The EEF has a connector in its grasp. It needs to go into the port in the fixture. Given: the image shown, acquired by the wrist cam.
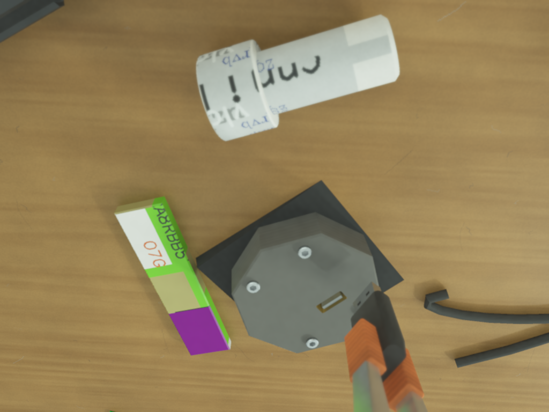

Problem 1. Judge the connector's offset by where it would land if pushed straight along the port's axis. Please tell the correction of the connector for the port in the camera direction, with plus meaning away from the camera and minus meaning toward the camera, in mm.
+5.0 mm

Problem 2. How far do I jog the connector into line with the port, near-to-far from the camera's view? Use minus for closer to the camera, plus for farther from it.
+5.0 mm

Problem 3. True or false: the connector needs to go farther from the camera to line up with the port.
True

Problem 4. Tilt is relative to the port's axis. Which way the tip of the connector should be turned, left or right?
It should be turned to the left.

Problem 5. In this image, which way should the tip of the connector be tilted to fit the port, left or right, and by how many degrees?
Left, 3 degrees

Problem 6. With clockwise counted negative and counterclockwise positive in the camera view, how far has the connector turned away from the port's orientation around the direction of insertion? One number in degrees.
+17°

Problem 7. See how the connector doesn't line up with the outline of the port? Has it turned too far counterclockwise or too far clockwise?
counterclockwise

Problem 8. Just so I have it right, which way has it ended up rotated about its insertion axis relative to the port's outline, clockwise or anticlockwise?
Anticlockwise

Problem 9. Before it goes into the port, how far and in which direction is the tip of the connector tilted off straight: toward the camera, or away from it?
15° away from the camera

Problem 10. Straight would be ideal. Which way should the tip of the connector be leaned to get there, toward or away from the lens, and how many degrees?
Toward the lens, 15°

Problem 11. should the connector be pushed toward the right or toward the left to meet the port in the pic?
toward the left

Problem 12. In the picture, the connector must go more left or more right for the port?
More left

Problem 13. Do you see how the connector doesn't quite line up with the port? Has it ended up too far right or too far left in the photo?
It's ended up too far right.
